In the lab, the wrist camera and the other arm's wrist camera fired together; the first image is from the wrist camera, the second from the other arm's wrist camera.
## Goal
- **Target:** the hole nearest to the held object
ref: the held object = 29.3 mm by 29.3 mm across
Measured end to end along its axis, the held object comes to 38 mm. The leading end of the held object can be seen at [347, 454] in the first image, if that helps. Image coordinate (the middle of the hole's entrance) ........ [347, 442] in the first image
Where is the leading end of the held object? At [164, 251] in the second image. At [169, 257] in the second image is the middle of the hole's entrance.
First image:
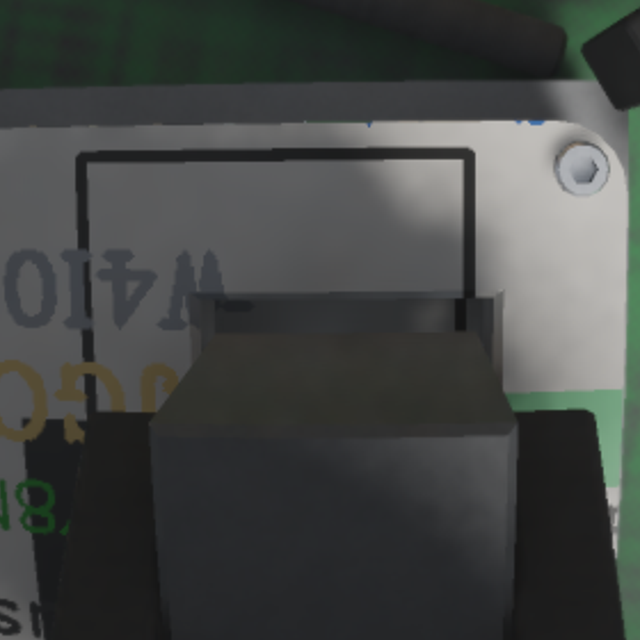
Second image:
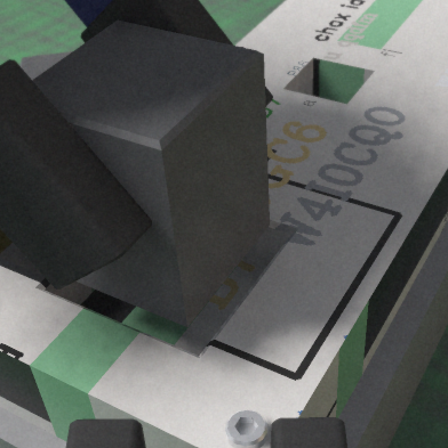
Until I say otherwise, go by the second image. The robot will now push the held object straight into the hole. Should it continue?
Yes. It's lined up and straight, so guide it straight in.
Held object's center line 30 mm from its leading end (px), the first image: [338, 557]
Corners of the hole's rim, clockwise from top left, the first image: [197, 301], [494, 298], [490, 570], [210, 571]
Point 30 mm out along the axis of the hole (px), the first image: [338, 542]
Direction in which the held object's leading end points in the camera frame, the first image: [0.02, -0.04, 1.00]
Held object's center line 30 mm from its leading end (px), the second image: [142, 116]
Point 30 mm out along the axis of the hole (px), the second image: [148, 124]
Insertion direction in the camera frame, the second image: [0.07, 0.75, 0.66]
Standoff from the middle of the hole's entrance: 1.3 mm
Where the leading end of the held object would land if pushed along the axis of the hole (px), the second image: [165, 256]
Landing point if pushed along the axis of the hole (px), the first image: [348, 450]
